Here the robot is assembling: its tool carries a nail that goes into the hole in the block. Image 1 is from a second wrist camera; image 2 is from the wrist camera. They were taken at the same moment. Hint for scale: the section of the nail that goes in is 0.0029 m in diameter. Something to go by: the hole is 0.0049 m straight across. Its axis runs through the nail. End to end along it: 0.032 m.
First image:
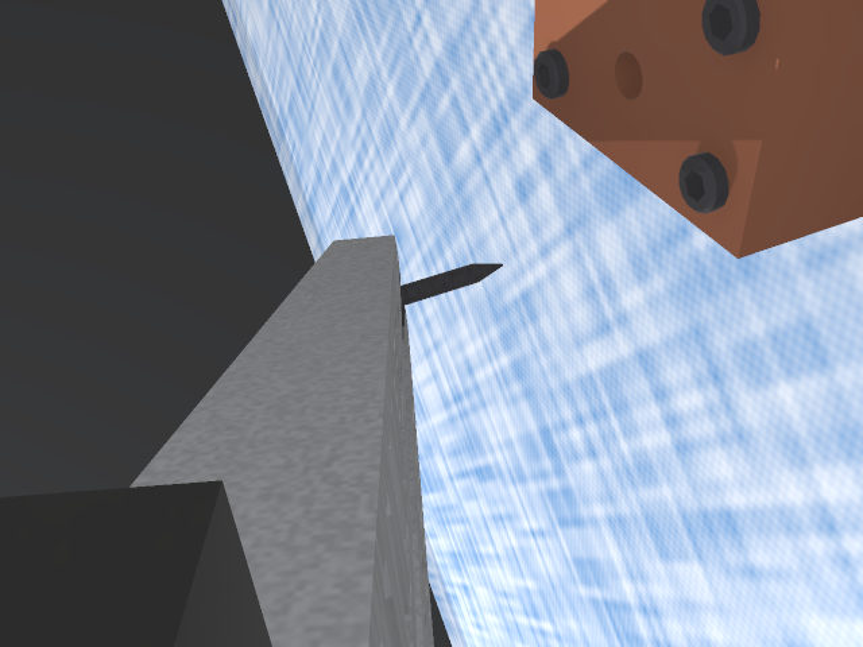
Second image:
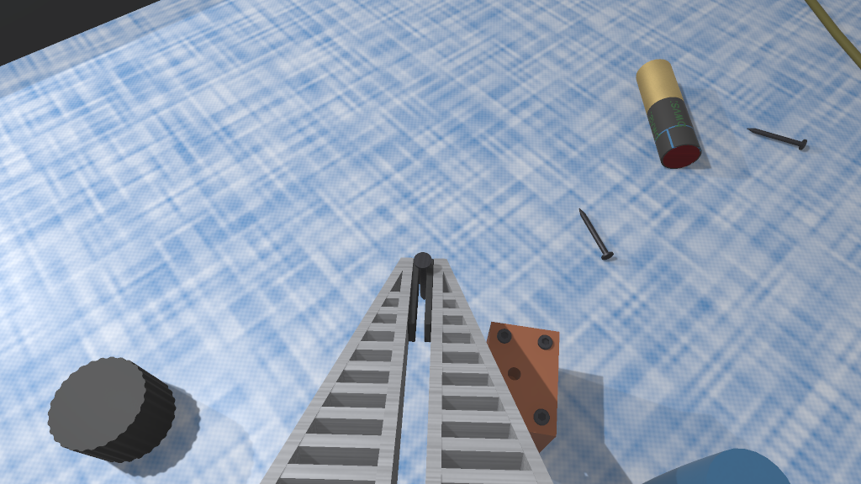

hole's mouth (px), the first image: [628, 76]
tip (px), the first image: [502, 264]
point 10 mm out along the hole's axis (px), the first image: [542, 97]
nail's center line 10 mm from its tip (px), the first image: [440, 283]
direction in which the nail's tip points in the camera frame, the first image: [0.91, -0.29, 0.29]
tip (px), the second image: [424, 299]
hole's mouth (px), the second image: [514, 373]
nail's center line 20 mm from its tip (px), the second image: [423, 275]
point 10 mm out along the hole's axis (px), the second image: [518, 365]
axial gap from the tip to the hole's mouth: 2 mm
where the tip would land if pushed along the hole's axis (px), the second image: [424, 301]
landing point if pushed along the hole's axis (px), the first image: [513, 261]
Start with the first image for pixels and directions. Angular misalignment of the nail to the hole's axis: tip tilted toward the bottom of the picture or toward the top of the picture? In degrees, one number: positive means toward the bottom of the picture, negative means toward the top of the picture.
0
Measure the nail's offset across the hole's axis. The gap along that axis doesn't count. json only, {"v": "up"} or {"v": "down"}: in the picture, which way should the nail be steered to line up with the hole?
{"v": "up"}
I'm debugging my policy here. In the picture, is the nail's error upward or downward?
Downward
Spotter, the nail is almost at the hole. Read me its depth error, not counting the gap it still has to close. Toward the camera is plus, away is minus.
-41 mm
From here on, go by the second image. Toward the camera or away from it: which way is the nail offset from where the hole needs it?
Away
